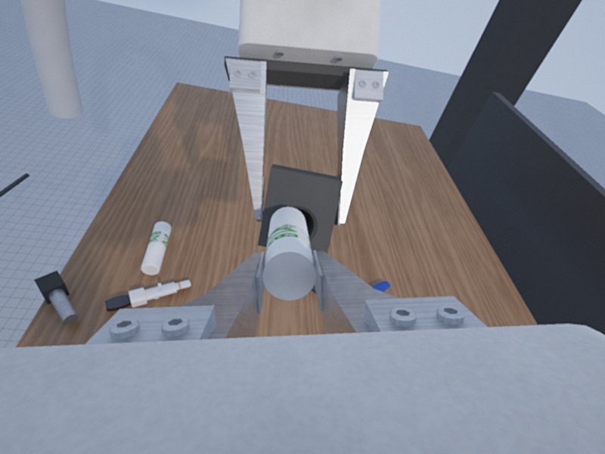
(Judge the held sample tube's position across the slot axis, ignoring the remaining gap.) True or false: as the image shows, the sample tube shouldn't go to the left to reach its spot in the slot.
True
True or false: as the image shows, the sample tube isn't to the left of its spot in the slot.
False
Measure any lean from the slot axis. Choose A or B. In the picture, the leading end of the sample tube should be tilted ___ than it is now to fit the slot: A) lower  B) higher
A
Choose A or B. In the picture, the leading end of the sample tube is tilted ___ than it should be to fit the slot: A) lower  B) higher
B
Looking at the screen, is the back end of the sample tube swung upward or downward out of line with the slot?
downward
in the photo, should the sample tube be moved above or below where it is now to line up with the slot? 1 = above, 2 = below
2
